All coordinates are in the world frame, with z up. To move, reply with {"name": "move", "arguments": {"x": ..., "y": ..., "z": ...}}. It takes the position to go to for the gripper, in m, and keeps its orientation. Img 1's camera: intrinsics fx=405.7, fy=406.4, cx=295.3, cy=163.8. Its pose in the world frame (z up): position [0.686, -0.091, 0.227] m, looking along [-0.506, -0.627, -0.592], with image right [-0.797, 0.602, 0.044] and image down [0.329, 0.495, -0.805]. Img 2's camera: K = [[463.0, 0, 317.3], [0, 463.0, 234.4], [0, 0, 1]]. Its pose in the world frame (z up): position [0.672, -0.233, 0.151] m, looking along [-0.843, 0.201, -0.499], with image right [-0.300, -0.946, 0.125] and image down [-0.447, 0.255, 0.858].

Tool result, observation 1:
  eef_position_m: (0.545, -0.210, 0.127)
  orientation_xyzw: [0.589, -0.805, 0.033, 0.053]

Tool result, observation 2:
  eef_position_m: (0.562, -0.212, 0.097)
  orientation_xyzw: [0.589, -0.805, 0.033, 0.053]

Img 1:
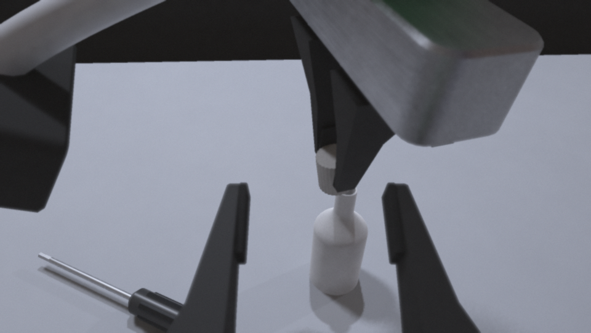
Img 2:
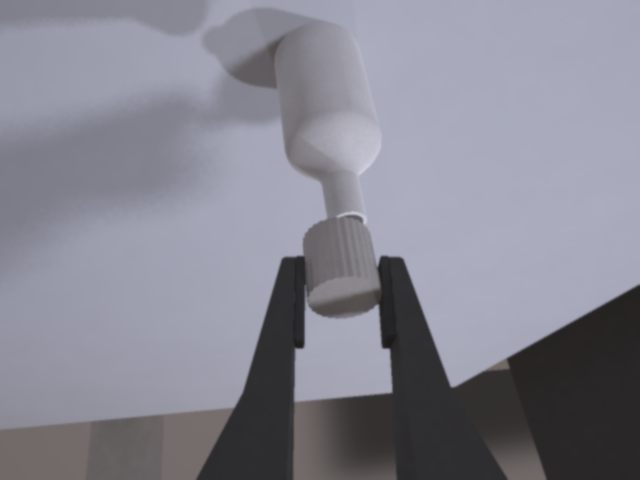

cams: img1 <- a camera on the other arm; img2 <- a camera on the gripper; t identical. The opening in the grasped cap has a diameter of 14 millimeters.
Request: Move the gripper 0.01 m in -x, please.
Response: {"name": "move", "arguments": {"x": 0.552, "y": -0.212, "z": 0.097}}

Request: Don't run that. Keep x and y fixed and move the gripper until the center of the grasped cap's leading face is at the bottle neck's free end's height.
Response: {"name": "move", "arguments": {"x": 0.562, "y": -0.212, "z": 0.085}}
